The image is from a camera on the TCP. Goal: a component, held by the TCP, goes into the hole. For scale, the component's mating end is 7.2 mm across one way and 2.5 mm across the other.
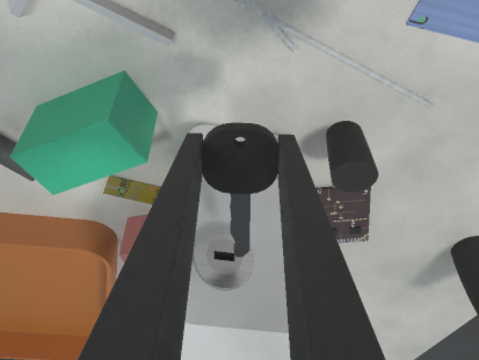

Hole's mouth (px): (224, 256)
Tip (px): (239, 254)
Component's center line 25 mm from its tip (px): (239, 196)
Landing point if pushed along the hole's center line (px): (235, 264)
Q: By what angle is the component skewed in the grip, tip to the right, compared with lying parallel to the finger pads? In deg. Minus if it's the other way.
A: 0.0
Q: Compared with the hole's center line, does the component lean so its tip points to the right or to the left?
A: Right
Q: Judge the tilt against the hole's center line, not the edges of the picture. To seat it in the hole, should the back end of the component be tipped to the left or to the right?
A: right
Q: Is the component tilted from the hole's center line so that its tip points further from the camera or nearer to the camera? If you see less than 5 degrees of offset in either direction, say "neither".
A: Nearer
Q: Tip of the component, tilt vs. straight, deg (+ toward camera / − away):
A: 9.1°
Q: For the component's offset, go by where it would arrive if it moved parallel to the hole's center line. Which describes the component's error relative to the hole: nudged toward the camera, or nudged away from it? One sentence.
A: It's nudged toward the camera.
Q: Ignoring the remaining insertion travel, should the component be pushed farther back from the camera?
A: Yes.
